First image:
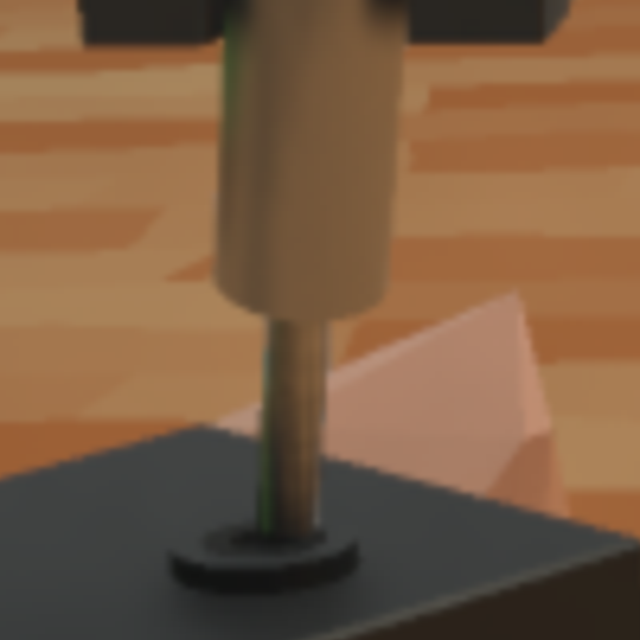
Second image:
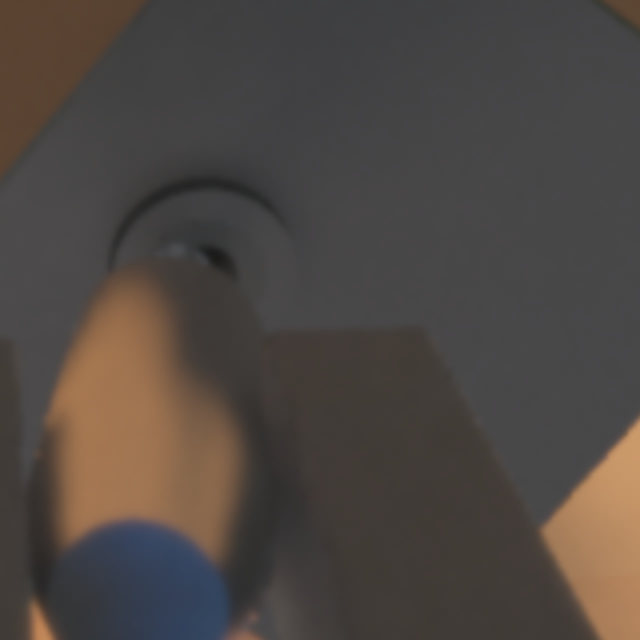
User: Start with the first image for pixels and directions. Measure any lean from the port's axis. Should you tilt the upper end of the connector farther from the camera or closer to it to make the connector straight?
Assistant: farther
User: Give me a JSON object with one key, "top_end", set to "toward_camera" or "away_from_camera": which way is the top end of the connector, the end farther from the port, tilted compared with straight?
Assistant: {"top_end": "toward_camera"}
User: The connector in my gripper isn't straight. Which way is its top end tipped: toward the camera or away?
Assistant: Toward the camera.
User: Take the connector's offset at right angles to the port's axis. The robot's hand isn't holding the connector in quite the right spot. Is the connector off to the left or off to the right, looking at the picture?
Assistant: It's off to the right.
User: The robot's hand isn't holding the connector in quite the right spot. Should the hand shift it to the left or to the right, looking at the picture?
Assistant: It should shift it to the left.
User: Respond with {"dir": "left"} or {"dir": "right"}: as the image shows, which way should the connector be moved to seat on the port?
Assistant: {"dir": "left"}
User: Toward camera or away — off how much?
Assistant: 1.1 mm toward the camera.
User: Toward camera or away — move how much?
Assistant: 1.1 mm away from the camera.
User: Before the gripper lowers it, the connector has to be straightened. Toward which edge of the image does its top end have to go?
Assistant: Left
